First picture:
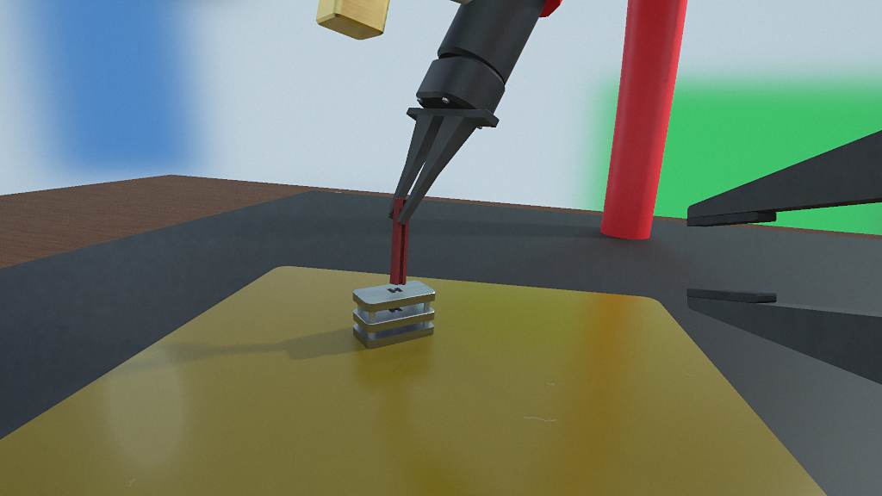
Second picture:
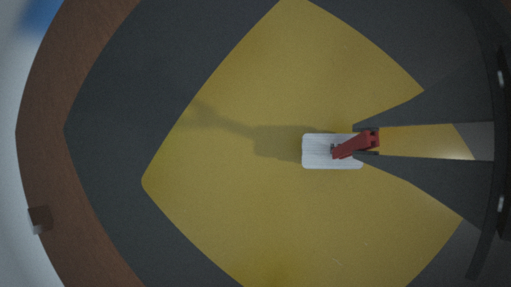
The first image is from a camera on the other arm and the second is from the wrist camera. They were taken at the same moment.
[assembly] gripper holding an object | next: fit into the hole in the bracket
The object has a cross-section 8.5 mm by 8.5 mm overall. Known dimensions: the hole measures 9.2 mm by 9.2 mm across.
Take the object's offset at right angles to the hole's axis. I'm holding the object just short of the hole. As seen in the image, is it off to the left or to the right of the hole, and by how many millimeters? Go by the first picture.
To the right, 1.6 mm
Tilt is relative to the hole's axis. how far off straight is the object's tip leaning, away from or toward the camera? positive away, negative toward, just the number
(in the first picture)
-13.6°
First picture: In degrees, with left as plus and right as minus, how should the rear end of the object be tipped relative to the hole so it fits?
+1.9°
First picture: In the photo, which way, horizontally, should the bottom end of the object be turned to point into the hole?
Right
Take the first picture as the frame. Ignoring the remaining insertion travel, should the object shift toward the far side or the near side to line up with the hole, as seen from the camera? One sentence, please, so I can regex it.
It should shift toward the far side.
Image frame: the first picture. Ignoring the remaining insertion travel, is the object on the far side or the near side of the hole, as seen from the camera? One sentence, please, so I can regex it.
It is on the near side.
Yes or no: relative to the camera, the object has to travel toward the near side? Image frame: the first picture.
No
